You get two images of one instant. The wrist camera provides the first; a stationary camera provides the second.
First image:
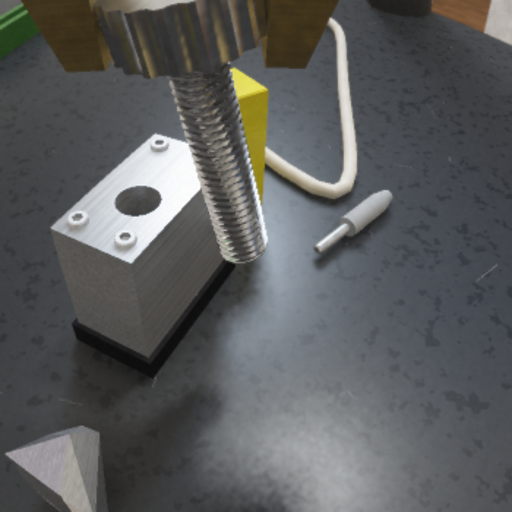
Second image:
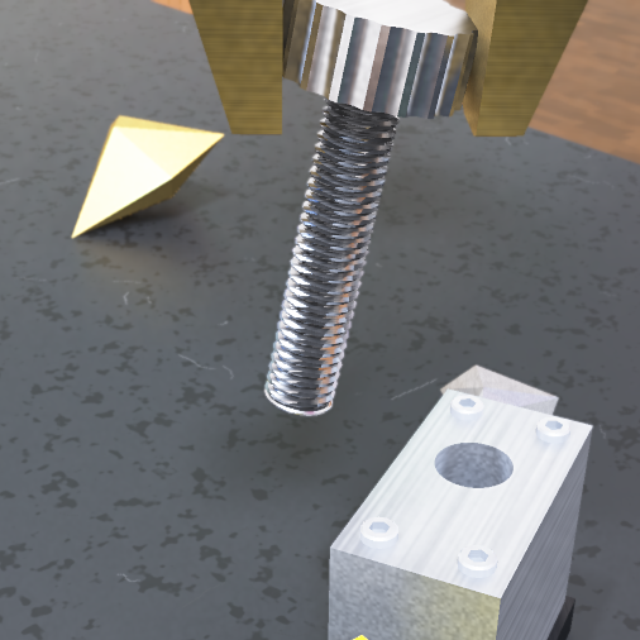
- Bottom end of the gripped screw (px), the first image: (243, 246)
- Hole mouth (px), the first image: (138, 200)
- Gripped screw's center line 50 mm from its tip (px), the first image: (196, 61)
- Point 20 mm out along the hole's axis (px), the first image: (130, 138)
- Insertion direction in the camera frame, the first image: [0.00, 0.69, 0.72]
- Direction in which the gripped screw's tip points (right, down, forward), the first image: [0.19, 0.65, 0.74]
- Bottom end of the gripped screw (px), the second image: (297, 399)
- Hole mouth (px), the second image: (473, 464)
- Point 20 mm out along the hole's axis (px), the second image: (484, 358)
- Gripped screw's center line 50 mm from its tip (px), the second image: (360, 116)
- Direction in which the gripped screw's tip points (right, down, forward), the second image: [-0.23, 0.83, 0.50]
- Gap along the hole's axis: 0.12 cm
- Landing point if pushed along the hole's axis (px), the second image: (297, 405)
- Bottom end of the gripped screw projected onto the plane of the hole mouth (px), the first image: (243, 249)
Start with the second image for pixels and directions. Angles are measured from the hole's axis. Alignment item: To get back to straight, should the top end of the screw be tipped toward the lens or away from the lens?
The top end should be tipped 3.8° toward the lens.
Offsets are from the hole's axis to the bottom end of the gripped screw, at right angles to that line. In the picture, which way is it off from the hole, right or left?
left
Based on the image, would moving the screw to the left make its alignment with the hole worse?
Yes
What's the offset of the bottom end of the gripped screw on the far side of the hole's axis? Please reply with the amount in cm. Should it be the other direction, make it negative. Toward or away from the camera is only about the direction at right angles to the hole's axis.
1.52
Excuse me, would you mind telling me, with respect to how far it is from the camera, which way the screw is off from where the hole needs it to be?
Too far from the camera
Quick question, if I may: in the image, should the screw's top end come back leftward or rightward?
It should come back 10.6° leftward.
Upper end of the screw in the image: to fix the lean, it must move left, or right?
left
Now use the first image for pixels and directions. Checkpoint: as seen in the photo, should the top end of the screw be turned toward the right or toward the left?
right
